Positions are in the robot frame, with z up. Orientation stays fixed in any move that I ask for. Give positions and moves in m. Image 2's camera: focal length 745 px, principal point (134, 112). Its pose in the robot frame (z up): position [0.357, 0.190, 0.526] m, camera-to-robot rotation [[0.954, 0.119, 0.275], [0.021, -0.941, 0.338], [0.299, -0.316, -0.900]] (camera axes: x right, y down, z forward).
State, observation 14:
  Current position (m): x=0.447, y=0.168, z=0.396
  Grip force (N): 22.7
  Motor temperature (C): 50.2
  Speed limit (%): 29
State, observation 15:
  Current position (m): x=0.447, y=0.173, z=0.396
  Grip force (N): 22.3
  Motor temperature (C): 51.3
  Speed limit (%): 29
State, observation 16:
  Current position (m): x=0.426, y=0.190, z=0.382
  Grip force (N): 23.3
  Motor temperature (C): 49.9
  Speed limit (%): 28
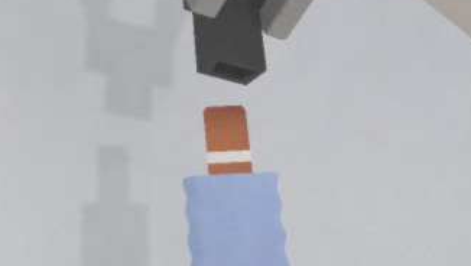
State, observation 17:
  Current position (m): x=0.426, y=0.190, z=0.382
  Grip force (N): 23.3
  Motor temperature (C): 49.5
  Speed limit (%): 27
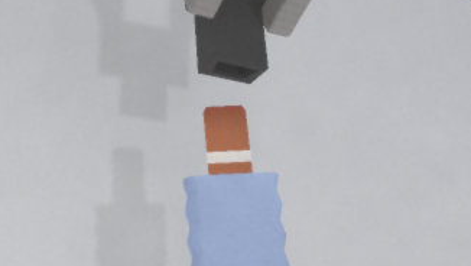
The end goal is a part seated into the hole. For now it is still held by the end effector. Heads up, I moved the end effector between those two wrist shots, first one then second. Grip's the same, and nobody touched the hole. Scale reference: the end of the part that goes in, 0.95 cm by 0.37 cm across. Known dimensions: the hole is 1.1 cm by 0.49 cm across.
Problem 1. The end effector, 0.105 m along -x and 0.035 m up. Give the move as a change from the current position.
x=-0.105, y=0.000, z=0.035
